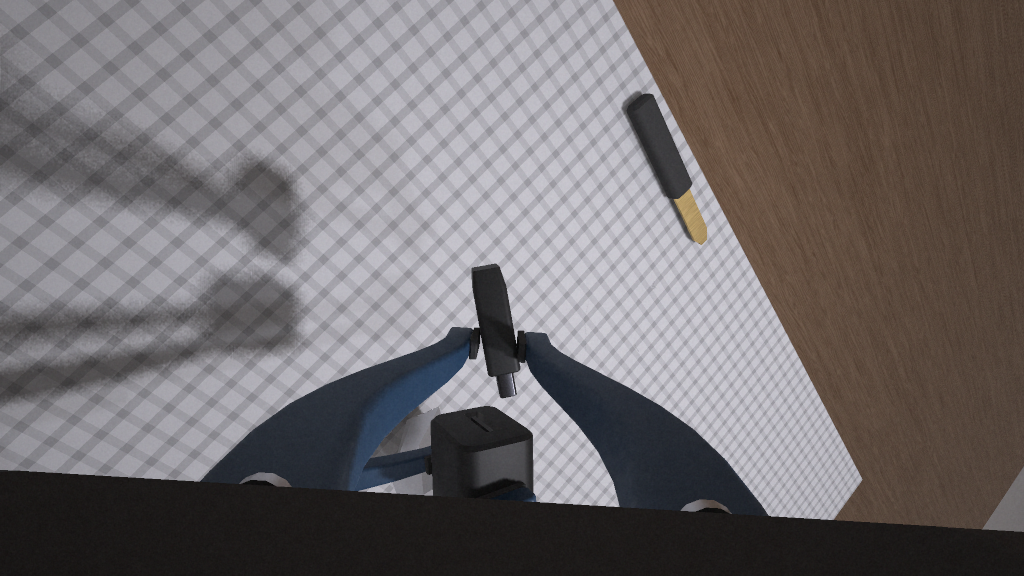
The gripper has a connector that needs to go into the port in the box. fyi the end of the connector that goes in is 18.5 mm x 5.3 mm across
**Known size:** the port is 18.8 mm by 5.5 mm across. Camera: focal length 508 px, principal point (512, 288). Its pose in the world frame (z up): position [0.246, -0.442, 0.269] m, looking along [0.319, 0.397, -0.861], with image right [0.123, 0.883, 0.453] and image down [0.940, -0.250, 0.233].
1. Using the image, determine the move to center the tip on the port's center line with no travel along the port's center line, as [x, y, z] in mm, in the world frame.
[-0.7, -7.0, -4.2]
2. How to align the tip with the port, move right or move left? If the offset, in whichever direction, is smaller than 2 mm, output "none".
Left
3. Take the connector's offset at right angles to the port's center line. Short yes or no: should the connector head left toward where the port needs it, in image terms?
Yes
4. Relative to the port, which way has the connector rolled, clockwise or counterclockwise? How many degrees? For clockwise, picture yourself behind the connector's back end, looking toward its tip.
Clockwise, 22 deg
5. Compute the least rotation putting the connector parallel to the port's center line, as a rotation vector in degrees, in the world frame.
[2, 3, -8]
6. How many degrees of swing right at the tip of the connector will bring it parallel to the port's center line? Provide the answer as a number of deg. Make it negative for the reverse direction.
-9
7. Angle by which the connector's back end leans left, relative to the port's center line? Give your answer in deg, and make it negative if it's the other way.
9
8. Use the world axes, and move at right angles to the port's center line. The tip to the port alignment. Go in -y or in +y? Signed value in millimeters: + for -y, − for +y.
7.0
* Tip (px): (506, 388)
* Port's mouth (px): (482, 421)
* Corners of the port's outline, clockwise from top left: (463, 413), (477, 411), (502, 429), (486, 432)
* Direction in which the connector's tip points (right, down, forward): [0.17, 0.98, 0.12]
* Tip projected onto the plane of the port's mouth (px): (506, 421)
